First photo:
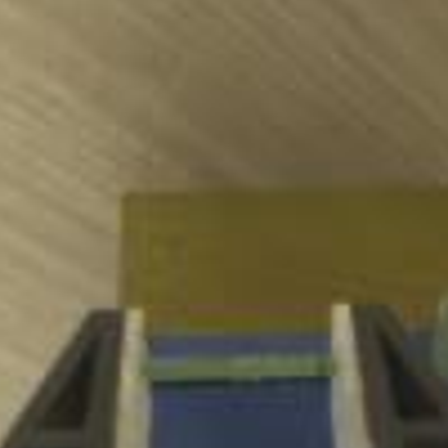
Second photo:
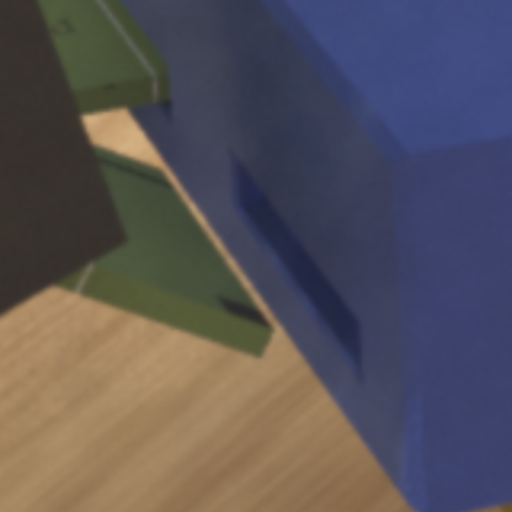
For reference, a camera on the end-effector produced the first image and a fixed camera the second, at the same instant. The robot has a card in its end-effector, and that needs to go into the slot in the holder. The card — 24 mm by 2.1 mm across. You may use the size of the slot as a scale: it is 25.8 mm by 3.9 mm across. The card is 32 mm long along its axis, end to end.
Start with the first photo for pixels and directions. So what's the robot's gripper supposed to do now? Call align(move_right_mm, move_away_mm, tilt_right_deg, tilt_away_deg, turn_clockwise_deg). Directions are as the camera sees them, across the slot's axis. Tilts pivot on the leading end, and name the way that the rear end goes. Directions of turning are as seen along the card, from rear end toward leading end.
align(0.4, 1.6, 0, 32, 0)
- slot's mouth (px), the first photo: (241, 372)
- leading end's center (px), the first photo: (238, 362)
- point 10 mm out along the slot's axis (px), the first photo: (240, 337)
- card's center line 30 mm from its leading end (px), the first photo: (239, 368)
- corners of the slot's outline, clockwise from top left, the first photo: (154, 363), (327, 358), (329, 381), (154, 386)
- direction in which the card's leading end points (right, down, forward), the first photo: [0.06, -0.09, 0.99]
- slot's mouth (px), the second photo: (294, 263)
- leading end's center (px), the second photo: (212, 261)
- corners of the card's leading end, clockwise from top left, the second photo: (165, 169), (277, 330), (261, 359), (150, 196)
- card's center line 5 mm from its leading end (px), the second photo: (145, 237)
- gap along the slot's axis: 5.6 mm
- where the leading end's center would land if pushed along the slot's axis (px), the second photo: (295, 245)
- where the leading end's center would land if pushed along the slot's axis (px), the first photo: (238, 381)
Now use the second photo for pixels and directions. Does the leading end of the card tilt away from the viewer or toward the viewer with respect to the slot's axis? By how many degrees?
away, 16.6°
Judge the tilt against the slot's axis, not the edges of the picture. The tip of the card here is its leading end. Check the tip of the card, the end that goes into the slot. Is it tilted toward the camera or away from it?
Away from it
